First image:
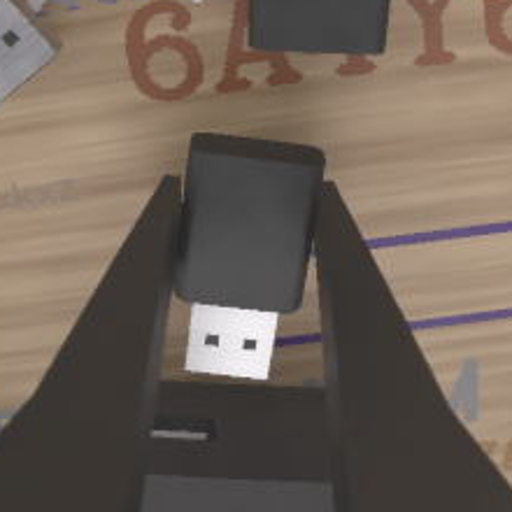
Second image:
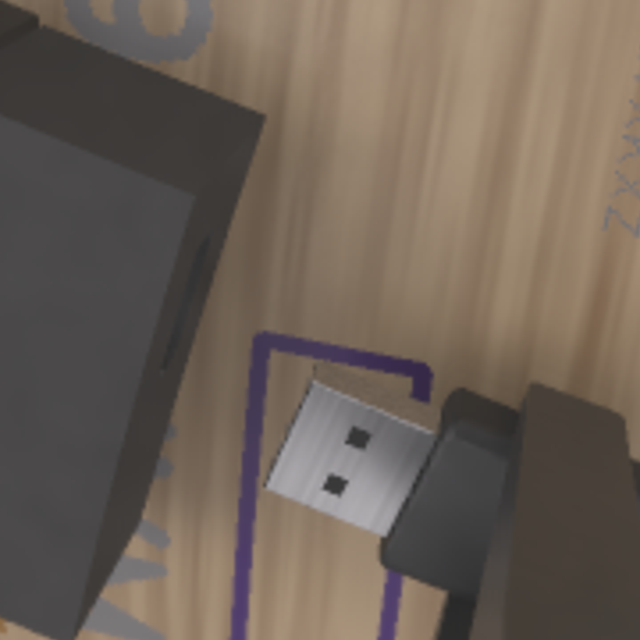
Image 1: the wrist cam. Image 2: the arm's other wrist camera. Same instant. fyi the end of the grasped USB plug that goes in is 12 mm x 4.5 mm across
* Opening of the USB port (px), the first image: (175, 426)
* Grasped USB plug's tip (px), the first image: (226, 367)
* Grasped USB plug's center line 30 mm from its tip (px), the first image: (254, 174)
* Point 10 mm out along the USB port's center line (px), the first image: (175, 375)
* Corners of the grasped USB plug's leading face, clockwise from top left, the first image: (186, 354), (267, 363), (267, 380), (184, 371)
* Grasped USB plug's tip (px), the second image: (289, 423)
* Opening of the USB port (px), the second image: (186, 302)
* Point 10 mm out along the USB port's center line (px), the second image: (294, 346)
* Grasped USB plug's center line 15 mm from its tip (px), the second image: (445, 488)
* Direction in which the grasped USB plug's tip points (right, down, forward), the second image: [-0.88, -0.41, -0.25]
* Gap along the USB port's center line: 0.012 m
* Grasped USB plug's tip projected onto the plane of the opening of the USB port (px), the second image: (165, 373)
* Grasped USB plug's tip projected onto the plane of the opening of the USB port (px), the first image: (223, 427)

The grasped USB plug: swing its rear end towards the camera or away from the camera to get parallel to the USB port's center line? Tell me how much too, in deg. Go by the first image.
Towards, 5°

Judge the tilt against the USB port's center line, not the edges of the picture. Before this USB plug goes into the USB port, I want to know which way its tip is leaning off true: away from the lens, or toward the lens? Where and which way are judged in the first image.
Toward the lens

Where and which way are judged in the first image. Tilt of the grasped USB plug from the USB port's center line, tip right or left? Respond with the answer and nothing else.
Left

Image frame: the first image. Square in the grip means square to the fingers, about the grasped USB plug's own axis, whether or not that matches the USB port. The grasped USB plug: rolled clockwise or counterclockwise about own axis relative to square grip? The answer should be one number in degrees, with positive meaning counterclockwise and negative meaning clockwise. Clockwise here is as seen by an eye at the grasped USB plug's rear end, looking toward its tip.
0

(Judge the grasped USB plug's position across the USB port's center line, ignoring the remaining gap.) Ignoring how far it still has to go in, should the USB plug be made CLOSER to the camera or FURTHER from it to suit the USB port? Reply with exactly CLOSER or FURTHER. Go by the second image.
CLOSER

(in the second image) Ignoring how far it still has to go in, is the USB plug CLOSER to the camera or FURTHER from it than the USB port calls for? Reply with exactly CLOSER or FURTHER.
FURTHER
